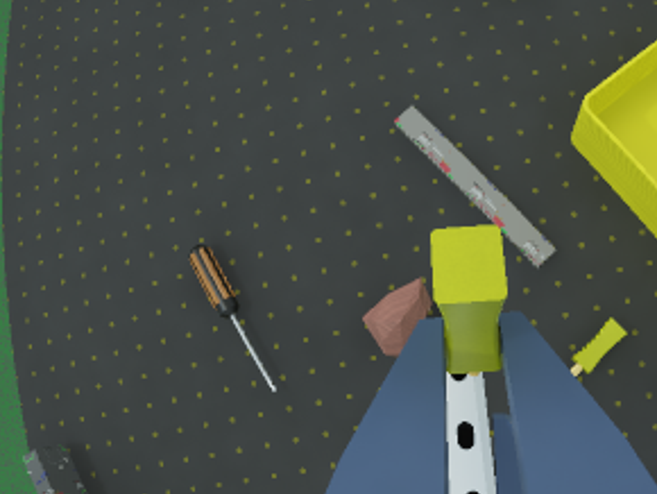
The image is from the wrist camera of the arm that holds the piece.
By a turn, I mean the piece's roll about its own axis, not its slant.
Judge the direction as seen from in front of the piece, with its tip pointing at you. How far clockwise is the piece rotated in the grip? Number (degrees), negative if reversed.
0
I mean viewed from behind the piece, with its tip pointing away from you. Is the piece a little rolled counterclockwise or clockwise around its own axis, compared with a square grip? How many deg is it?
0 deg
